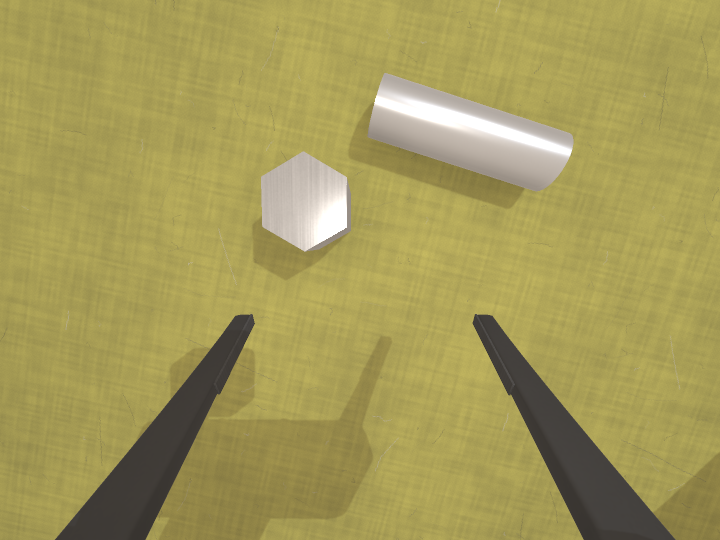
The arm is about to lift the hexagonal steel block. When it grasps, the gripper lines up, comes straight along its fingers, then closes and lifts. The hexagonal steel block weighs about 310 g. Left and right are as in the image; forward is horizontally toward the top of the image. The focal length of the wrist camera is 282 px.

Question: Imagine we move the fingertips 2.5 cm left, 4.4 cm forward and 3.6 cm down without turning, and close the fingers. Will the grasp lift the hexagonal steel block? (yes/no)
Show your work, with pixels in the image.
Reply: Open fingertips: (225, 204) and (391, 203)
Their height above the table: 2.4 cm
Way in: clear.
The fingers overlap it by 1.7 cm from their tips.
Width at the pads: 3.4 cm
Once gripped, the pads press on it head-on.
Weight: about 310 g
Center of mass: (312, 208)
The pads can hold that.
Answer: yes
